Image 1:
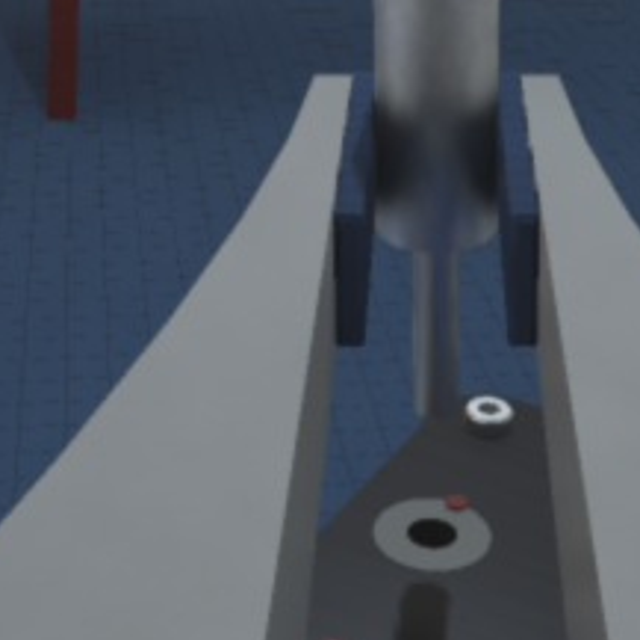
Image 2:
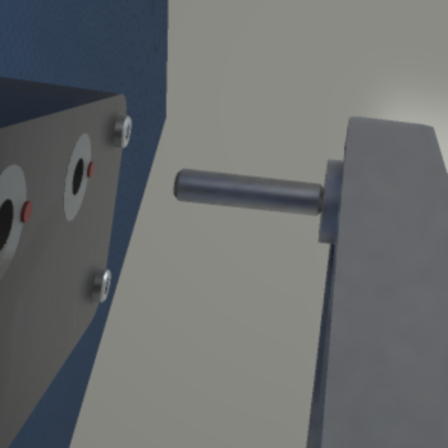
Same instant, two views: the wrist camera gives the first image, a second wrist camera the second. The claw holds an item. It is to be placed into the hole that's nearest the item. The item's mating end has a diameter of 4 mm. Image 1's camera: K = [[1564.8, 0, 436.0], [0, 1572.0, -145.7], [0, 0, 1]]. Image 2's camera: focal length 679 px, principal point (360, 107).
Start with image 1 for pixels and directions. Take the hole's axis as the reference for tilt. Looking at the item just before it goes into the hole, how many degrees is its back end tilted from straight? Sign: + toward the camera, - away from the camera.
+3°

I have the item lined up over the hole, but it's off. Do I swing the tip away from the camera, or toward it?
Toward the camera.

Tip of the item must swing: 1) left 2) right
1
